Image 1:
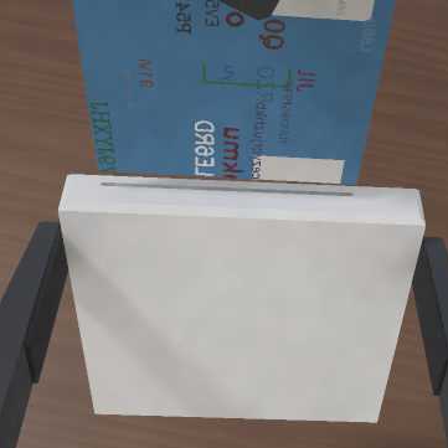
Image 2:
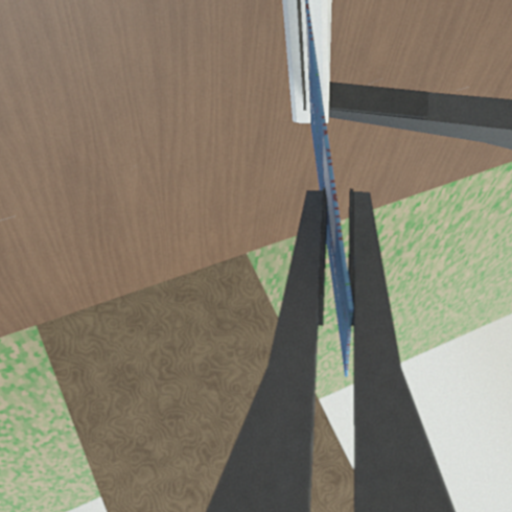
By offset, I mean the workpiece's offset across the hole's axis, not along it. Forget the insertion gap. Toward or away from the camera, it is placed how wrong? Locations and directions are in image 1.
Too much toward the camera

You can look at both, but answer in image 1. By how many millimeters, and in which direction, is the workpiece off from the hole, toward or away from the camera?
2.4 mm toward the camera

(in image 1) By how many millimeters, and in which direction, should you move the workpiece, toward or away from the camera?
2.4 mm away from the camera

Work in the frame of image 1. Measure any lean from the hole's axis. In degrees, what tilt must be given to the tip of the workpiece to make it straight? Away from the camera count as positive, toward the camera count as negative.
-8.3°
